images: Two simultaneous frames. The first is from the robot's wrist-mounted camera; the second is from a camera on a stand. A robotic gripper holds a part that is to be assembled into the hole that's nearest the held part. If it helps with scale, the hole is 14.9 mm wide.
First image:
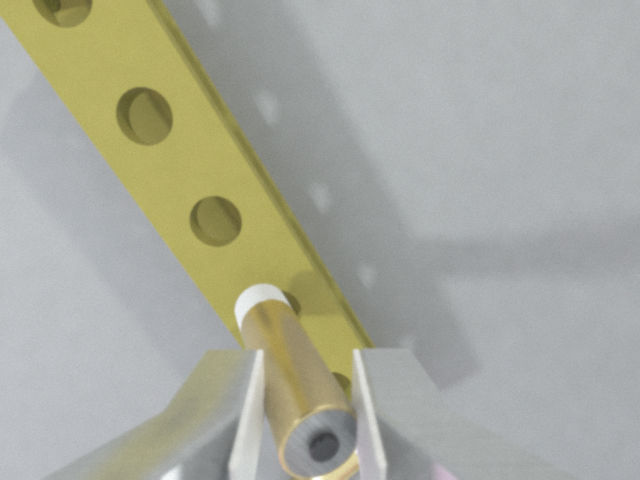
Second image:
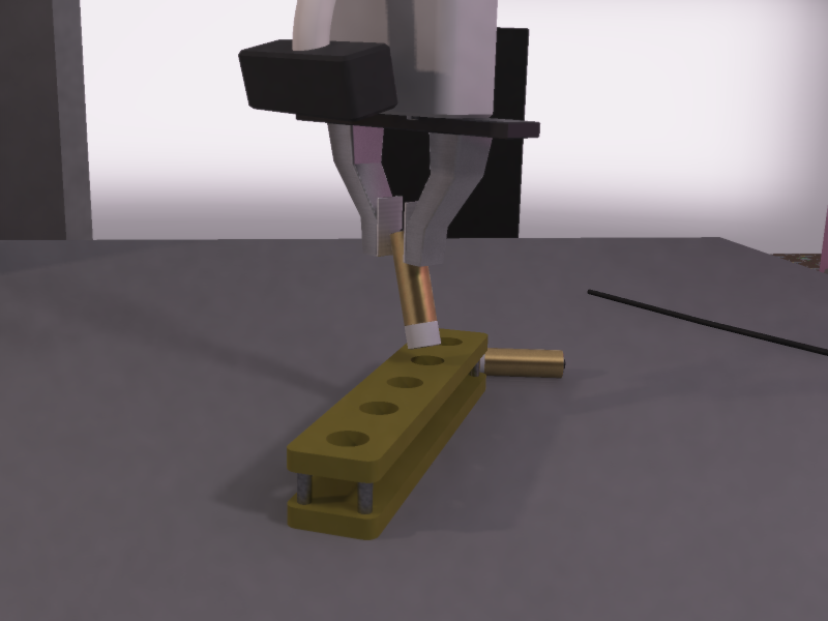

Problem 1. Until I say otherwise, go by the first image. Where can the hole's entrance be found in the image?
[277, 312]
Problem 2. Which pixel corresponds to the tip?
[260, 307]
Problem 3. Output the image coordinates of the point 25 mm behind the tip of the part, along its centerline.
[283, 356]
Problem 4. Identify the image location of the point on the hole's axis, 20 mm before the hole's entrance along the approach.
[270, 347]
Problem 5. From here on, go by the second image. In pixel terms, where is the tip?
[424, 347]
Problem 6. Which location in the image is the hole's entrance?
[427, 360]
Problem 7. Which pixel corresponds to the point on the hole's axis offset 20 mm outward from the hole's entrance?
[428, 315]
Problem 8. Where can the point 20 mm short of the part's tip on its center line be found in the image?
[417, 300]
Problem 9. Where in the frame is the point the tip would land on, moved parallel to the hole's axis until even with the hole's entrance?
[424, 364]
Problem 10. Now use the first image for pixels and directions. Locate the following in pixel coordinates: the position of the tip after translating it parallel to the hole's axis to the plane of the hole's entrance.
[264, 295]
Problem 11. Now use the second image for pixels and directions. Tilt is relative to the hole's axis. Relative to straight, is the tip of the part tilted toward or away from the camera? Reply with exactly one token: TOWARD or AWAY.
TOWARD
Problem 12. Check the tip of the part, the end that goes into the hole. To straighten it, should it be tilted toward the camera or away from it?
Away from it
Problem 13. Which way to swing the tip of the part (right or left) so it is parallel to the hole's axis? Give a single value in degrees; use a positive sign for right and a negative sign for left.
-11.0
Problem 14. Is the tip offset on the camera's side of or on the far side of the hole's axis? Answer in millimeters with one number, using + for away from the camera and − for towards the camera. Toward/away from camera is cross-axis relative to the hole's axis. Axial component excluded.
-7
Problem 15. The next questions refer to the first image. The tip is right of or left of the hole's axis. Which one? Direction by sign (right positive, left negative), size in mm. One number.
-5
